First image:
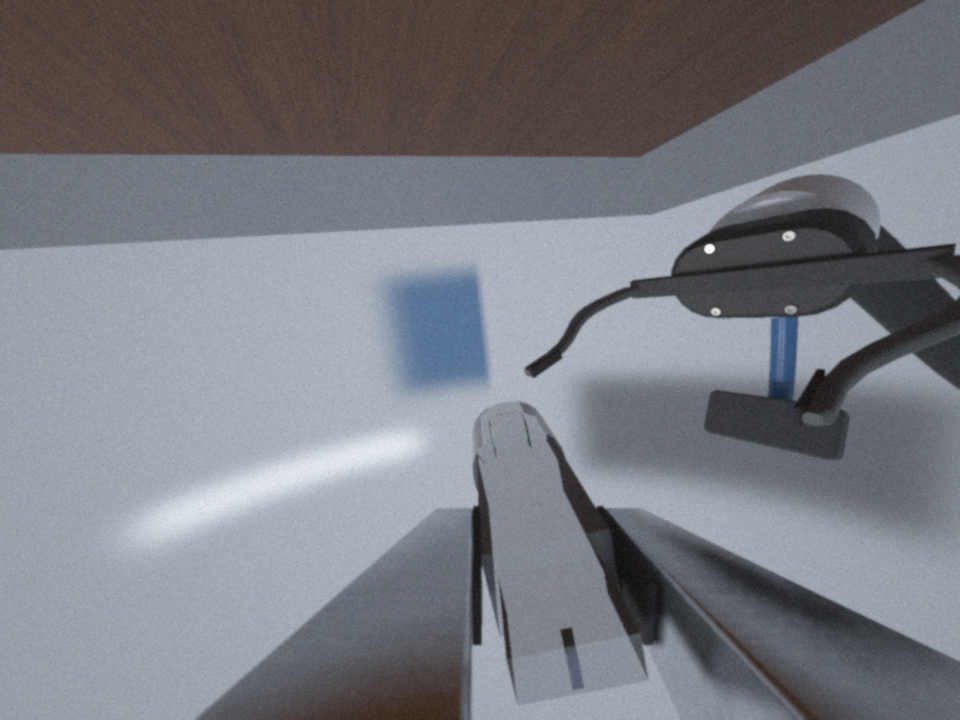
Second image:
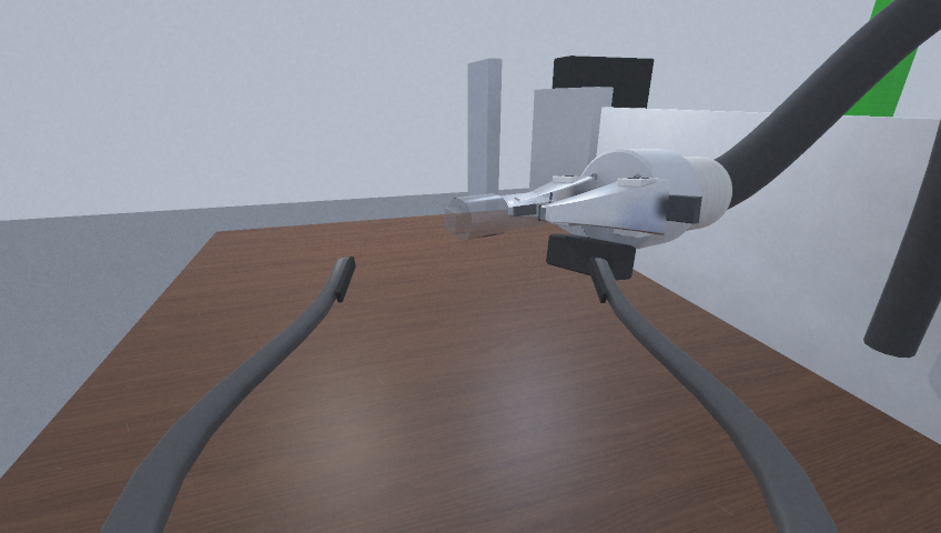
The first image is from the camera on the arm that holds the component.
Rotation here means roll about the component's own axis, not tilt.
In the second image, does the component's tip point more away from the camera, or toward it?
toward

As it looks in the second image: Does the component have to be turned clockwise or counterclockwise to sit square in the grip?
counterclockwise

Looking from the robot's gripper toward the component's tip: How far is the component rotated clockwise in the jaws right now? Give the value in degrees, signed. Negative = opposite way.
-13

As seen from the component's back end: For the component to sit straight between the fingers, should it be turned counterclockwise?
no

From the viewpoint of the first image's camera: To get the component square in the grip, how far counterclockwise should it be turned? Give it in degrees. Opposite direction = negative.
-13
